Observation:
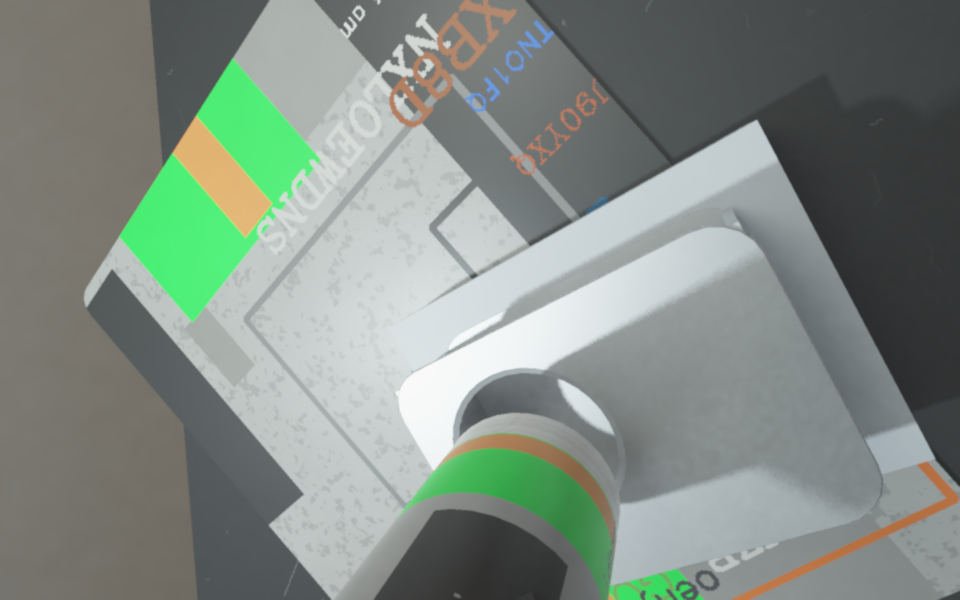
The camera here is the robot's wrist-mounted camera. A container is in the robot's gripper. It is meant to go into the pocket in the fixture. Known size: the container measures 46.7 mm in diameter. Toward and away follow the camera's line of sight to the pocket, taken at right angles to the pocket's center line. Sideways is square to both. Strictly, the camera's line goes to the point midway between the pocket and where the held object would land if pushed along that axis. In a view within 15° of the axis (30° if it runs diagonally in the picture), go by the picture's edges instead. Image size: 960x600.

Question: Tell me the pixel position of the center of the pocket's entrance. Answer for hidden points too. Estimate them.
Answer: (534, 451)
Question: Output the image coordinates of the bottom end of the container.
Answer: (529, 493)
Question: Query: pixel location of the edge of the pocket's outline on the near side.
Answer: (567, 384)
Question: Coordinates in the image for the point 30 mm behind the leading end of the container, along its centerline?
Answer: (497, 568)
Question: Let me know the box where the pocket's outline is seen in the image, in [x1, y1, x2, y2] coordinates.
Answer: [458, 374, 618, 524]
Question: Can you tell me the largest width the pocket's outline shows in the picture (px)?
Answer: 168 px
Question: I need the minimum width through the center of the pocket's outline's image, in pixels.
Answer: 141 px
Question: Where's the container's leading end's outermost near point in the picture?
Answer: (562, 428)
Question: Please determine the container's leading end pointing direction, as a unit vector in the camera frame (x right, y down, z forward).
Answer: [0.28, -0.22, 0.93]
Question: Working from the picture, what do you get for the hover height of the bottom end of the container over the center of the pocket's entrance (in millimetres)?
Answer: 23.5 mm
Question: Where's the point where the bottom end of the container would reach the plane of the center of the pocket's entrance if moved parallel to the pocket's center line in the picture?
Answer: (550, 450)
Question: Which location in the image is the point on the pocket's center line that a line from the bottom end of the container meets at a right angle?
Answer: (511, 494)
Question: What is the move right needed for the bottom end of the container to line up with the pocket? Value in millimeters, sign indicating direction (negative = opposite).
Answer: -3.9
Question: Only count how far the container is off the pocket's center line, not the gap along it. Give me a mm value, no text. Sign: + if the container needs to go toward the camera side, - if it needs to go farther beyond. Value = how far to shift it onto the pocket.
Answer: -3.0
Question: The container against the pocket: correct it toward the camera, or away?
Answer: away
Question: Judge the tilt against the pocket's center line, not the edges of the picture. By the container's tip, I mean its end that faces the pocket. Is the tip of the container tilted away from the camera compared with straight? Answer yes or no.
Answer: yes
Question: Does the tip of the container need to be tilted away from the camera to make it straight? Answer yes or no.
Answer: no
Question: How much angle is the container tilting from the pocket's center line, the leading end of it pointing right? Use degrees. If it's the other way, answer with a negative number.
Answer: -1
